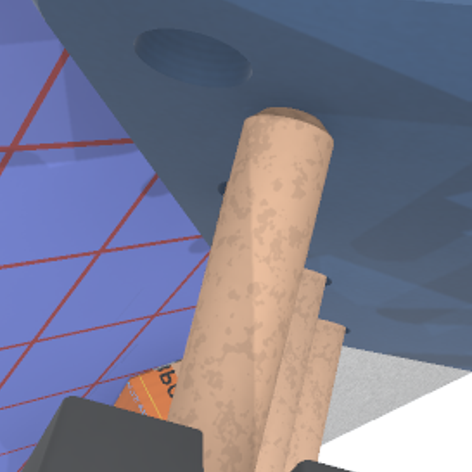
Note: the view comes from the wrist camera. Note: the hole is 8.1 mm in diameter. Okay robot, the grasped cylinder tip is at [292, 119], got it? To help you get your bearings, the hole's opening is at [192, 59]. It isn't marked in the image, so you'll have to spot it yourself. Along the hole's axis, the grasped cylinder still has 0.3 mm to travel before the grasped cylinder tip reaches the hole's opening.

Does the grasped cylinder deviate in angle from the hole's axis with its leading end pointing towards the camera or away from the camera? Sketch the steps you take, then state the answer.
If it were straight, the grasped cylinder would be seen about 68° from end-on
It's seen about 70° from end-on
Its rear end leans 70 - 68 = 2° away from the camera, so its leading end points towards the camera
Final answer: Towards
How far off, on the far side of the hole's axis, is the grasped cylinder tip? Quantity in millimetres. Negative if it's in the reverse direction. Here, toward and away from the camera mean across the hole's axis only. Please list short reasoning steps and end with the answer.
Leading end at [292, 119], hole at [192, 59]
Gap along the axis ≈ 0.3 mm
Pushed straight in, it lands at [293, 116]
Its miss has a component of 31.0 px away from the camera
Scale that way ≈ 5.85 px/mm
Offset = 31.0 / 5.85 = 5.3 mm
Final answer: 5.3
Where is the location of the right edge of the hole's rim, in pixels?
[251, 74]
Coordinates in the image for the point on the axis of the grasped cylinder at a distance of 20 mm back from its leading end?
[223, 392]
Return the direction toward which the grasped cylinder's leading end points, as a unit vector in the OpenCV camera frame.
[0.25, -0.95, 0.17]
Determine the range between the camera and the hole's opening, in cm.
6.7 cm
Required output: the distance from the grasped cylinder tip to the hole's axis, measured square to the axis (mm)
9.3 mm
